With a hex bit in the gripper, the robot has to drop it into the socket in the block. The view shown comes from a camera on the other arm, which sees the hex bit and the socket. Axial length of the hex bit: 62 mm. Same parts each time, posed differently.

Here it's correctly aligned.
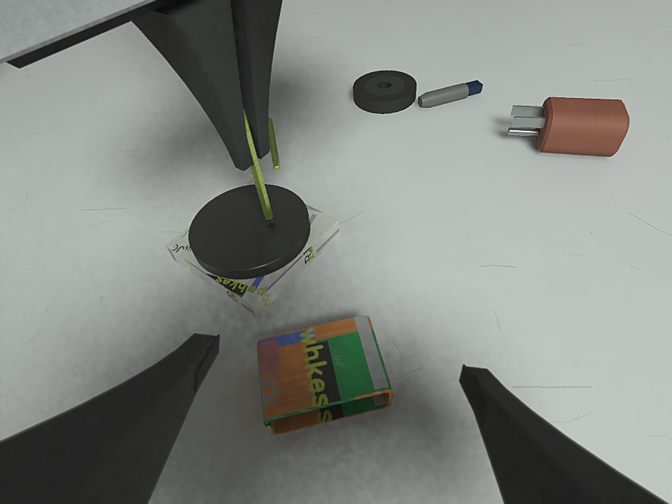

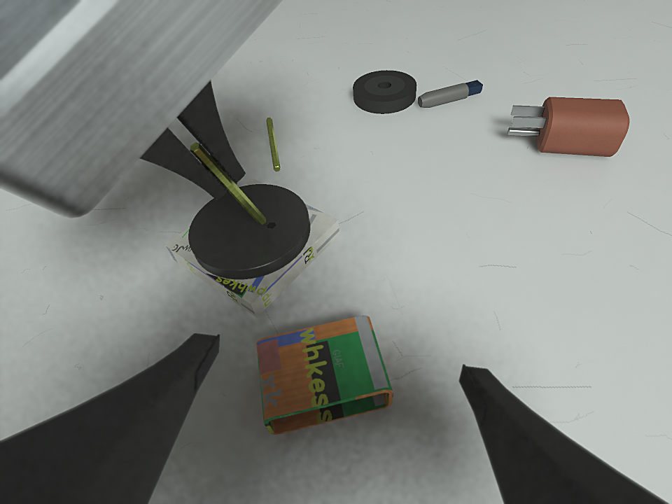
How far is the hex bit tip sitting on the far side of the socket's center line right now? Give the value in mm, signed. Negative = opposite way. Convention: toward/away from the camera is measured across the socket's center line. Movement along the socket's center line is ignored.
-1.0
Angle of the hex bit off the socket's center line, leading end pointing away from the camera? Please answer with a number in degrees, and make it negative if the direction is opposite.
+13.9
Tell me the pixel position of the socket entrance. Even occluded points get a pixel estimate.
(271, 224)
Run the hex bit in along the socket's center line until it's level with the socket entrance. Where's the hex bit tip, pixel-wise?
(264, 228)

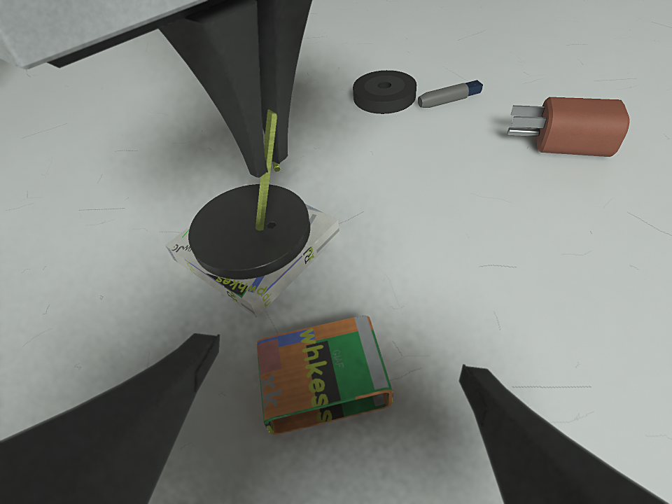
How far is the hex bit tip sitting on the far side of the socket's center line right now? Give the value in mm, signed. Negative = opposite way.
-3.8
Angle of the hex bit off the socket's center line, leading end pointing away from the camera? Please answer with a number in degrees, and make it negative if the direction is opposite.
-0.9
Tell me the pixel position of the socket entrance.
(271, 224)
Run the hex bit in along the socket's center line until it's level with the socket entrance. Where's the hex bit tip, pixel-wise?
(261, 233)

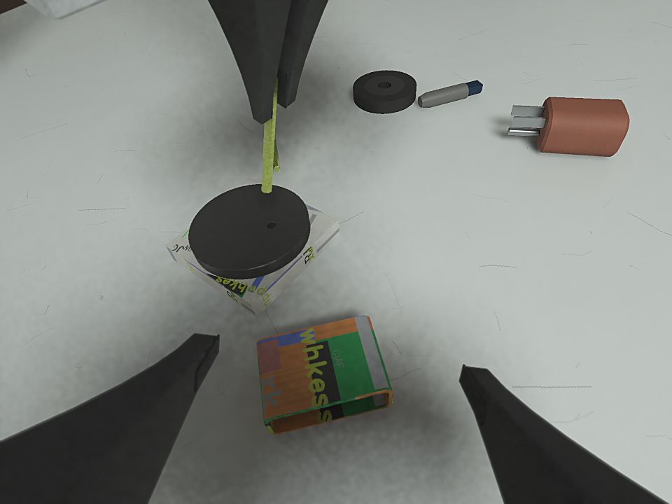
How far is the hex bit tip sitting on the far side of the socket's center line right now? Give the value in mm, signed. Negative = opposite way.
-6.9
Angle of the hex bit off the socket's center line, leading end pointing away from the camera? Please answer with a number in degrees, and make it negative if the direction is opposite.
-12.0
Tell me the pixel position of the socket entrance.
(271, 224)
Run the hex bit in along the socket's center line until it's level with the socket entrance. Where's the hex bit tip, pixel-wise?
(277, 232)

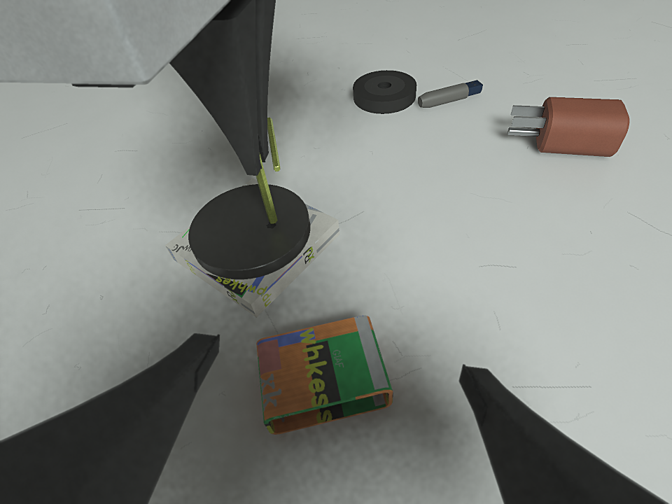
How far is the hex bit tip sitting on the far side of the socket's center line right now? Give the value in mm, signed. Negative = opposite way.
+0.6
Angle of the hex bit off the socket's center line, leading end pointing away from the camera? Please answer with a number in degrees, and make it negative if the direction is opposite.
-0.4
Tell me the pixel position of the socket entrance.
(271, 224)
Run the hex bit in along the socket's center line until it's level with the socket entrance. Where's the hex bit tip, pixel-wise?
(273, 223)

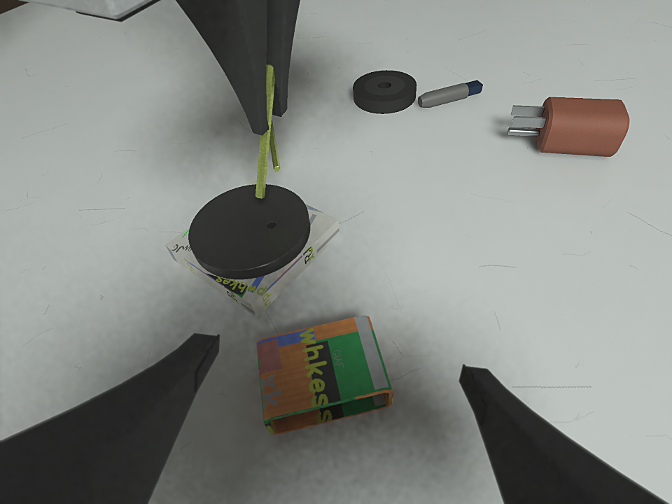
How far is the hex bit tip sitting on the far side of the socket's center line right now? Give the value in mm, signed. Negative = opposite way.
+8.5
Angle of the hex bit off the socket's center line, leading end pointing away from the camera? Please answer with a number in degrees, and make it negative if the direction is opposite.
-16.1
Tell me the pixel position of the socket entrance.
(271, 224)
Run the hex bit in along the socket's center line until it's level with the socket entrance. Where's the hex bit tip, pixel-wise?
(265, 215)

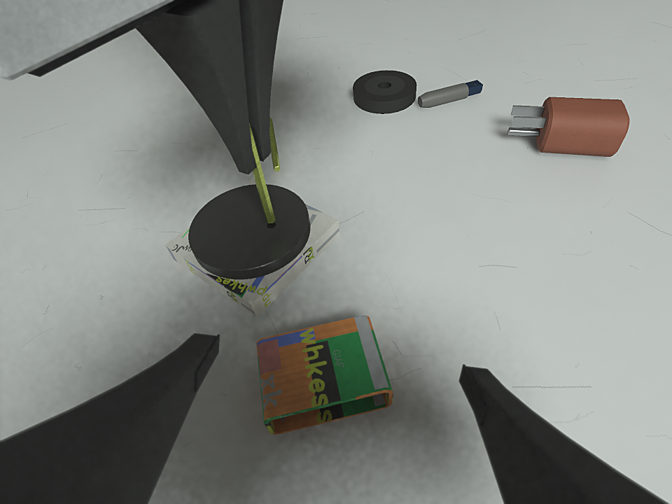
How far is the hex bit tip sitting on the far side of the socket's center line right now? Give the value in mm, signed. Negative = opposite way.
-3.4
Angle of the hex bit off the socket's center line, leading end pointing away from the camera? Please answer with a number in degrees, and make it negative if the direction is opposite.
0.0
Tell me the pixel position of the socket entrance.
(271, 224)
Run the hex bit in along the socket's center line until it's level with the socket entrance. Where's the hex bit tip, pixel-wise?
(273, 229)

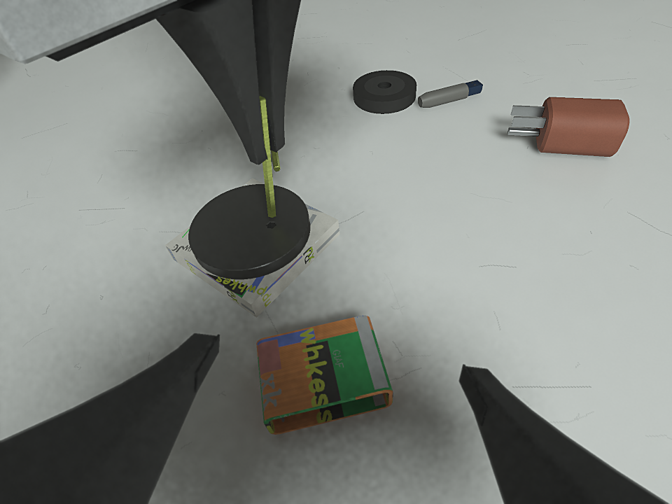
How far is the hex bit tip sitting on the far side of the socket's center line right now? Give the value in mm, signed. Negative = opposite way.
+2.4
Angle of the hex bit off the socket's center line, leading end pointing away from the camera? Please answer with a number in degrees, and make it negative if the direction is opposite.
-2.0
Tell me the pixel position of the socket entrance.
(271, 224)
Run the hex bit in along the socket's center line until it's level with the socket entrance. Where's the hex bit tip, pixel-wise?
(273, 220)
